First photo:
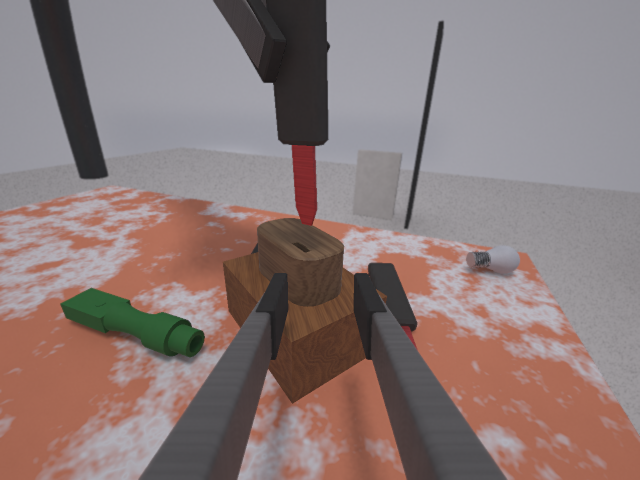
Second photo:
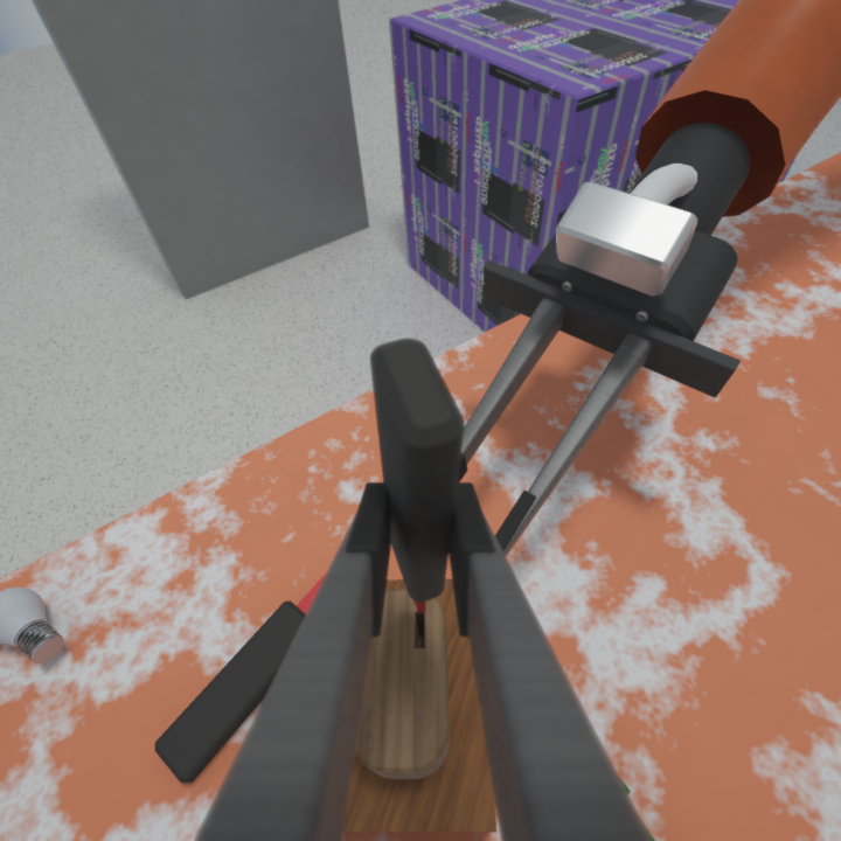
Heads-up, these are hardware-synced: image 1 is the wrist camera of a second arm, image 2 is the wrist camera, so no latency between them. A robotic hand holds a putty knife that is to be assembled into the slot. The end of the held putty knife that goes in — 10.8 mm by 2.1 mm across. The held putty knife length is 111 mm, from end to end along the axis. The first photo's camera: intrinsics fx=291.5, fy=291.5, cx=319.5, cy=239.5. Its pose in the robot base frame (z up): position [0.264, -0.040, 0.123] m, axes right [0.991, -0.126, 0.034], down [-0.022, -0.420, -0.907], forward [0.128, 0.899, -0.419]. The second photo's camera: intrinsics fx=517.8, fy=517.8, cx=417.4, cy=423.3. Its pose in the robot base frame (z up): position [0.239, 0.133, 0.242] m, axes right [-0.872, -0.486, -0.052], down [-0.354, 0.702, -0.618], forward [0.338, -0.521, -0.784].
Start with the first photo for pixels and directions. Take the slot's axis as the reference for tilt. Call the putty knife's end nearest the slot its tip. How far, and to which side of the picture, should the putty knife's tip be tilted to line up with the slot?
4° to the left
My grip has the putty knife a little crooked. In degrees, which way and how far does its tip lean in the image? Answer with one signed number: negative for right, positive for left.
-4°
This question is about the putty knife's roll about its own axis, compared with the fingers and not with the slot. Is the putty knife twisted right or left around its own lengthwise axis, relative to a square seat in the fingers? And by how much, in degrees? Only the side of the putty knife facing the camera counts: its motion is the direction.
right, 20°
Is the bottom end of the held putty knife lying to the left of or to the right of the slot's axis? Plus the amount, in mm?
right, 2.7 mm
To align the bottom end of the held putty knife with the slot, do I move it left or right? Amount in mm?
left, 2.7 mm
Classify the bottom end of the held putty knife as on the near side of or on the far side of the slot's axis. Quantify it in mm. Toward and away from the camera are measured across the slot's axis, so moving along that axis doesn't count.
near side, 3.3 mm
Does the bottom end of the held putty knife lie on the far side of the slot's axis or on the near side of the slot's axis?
near side
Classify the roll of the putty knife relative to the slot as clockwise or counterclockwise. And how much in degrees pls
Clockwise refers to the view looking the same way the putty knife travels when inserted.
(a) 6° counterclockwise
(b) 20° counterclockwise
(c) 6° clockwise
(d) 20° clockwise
b
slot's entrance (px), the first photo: [301, 246]
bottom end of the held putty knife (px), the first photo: [307, 224]
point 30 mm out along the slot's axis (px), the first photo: [301, 187]
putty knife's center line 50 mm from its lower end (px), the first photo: [301, 106]
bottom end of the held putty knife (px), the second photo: [416, 603]
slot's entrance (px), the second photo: [419, 629]
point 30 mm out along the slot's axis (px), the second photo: [414, 598]
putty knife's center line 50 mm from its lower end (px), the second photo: [416, 541]
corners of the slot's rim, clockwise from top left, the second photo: [414, 611], [424, 611], [424, 647], [414, 648]
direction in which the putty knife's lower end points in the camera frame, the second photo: [0.00, 0.59, 0.81]
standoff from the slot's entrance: 13.3 mm
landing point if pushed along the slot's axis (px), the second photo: [418, 616]
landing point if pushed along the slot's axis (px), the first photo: [306, 249]
